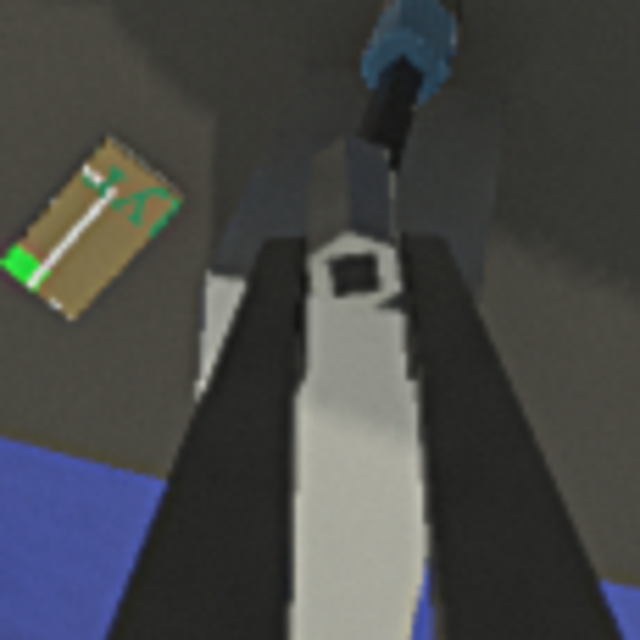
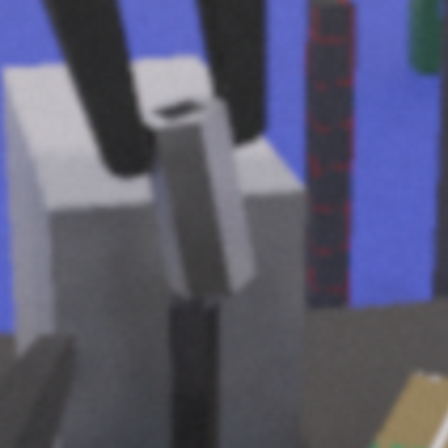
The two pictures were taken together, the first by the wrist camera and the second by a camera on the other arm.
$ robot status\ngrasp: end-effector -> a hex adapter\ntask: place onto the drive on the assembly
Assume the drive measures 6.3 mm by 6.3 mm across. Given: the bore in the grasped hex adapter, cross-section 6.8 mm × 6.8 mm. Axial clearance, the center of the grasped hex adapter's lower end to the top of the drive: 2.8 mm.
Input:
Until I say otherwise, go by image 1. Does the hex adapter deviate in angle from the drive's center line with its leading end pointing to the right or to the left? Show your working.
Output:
Leading end at [352, 171]
20 mm back along its center line: [353, 240]
If it were straight, that would be at [329, 237]
The difference has a component of 23.8 px to the right
At about 7.14 px/mm, that's 23.8 / 7.14 = 3.3 mm
Its tail end leans asin(3.3 / 20) = 9° that way, so its leading end points to the left
So: left

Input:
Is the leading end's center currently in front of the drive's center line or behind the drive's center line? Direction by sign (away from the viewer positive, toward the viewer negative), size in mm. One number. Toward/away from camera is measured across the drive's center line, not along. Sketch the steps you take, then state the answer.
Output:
Image 1: leading end at [352, 171], drive at [368, 180]
Image 2: leading end at [212, 281], drive at [194, 292]
Let g be the gap along the axis, d the offset away from image 1's camera, and s the offset to the right in image 1
s ≈ -2.7 mm
In image 1 it looks -0.6 mm out along the axis: 0.49 g + 0.87 d + 0.01 s = -0.6
In image 2 it looks 1.7 mm out along the axis: 0.91 g + 0.42 d - 0.02 s = 1.7
Solving: g = 2.9 mm, d = -2.3 mm
So: -2.3

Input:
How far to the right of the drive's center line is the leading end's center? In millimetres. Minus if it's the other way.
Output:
-2.7
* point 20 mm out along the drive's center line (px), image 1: [347, 245]
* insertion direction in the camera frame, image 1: [0.15, -0.51, 0.85]
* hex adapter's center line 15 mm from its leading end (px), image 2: [196, 194]
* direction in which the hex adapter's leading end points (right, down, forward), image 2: [0.17, 0.95, 0.24]
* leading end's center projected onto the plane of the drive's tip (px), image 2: [212, 298]
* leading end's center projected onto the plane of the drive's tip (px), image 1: [355, 163]

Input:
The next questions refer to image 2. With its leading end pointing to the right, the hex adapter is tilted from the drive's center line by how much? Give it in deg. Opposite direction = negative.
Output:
9

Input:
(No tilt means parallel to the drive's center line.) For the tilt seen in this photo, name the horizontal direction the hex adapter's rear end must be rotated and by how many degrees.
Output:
Right, 9°
